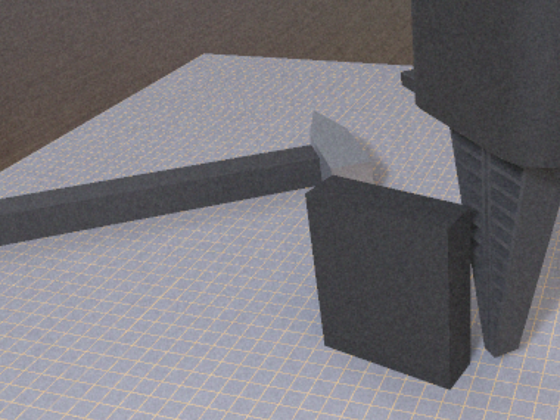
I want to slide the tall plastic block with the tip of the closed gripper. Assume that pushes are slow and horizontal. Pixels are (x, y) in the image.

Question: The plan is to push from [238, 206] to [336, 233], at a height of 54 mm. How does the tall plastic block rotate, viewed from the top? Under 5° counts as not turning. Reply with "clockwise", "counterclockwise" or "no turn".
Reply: no turn
